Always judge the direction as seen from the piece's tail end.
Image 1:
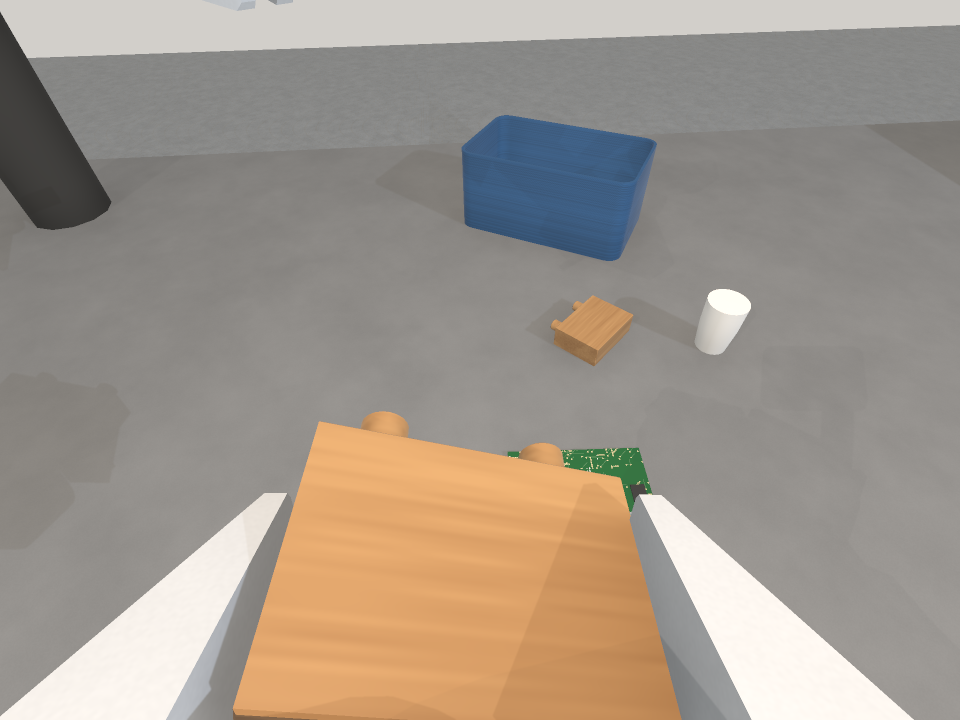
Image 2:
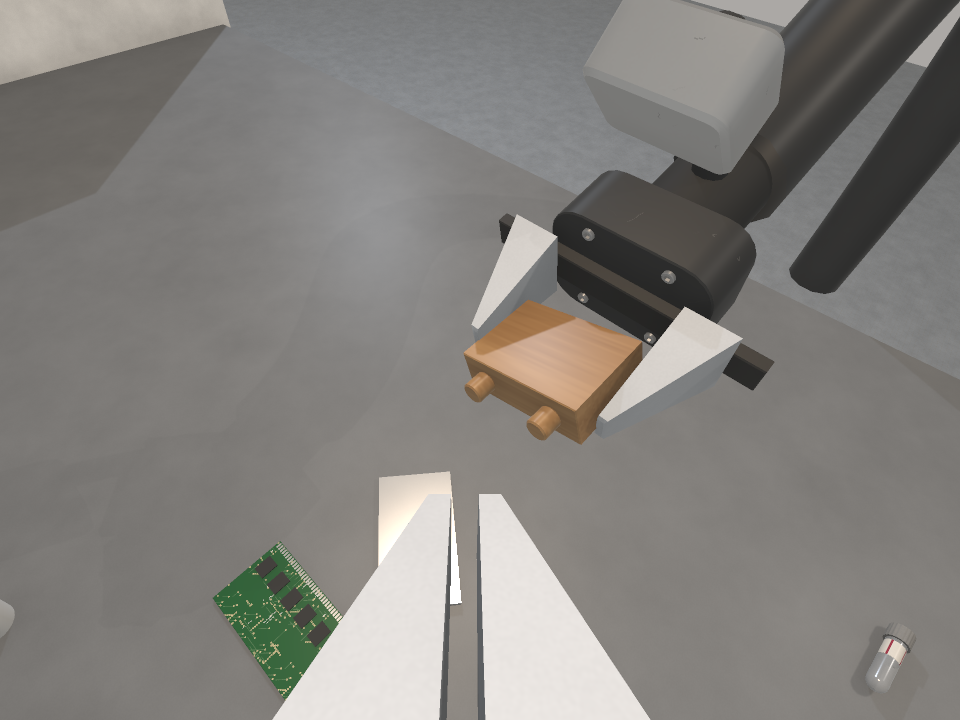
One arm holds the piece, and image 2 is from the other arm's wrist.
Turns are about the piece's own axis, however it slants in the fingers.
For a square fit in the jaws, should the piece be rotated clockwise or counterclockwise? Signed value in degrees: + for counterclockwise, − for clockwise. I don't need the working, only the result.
16

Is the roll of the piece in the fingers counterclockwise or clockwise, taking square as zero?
Clockwise
